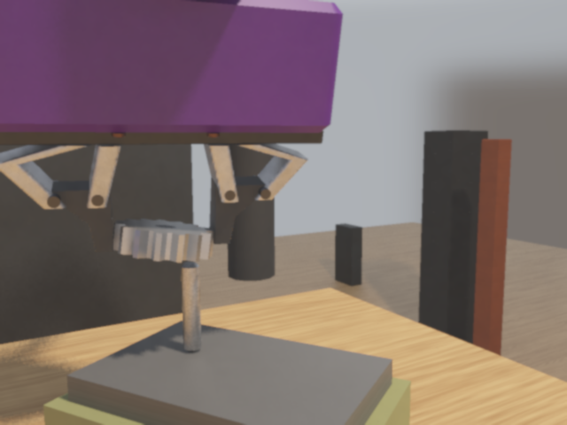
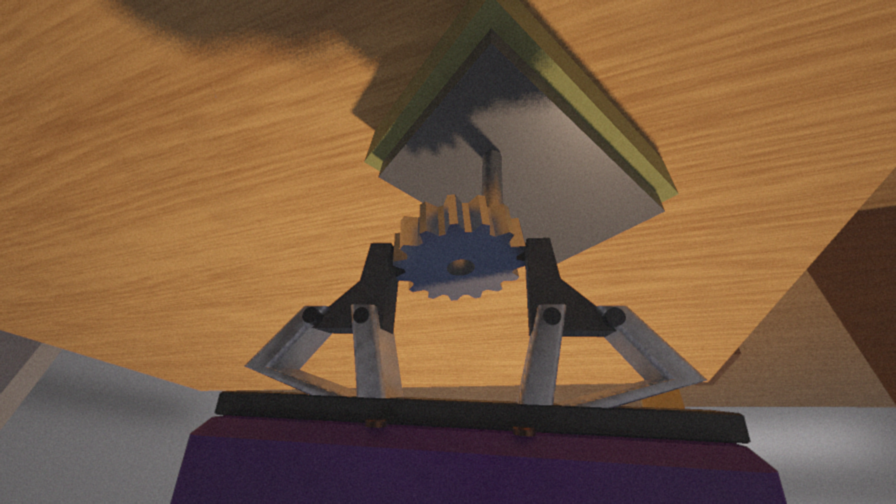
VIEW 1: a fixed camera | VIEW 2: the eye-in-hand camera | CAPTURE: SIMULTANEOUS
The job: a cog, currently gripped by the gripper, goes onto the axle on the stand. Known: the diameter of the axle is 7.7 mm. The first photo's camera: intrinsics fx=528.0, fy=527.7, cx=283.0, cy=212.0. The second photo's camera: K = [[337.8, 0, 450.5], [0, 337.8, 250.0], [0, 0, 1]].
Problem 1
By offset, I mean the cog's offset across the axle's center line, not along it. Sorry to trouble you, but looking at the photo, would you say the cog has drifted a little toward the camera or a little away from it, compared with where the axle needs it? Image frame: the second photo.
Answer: toward
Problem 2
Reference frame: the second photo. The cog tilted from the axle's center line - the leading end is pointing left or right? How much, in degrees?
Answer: left, 8°
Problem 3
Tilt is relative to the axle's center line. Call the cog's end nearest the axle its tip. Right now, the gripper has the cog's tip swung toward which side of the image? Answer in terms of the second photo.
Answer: Left
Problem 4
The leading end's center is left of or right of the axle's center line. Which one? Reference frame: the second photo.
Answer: left
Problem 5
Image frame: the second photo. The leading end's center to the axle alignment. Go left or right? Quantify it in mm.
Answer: right, 11.0 mm
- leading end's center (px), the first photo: [162, 251]
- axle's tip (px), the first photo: [190, 262]
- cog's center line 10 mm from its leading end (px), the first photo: [165, 227]
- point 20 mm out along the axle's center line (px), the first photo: [188, 215]
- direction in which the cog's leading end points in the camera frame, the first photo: [-0.12, 0.99, 0.09]
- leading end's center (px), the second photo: [458, 240]
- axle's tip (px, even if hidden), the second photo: [492, 230]
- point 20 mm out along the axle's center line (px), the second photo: [492, 283]
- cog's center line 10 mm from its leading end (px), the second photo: [460, 266]
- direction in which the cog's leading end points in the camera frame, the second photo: [-0.06, -0.80, 0.60]
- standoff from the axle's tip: 5.1 mm
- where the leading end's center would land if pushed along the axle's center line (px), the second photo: [459, 228]
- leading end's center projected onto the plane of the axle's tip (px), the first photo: [163, 263]
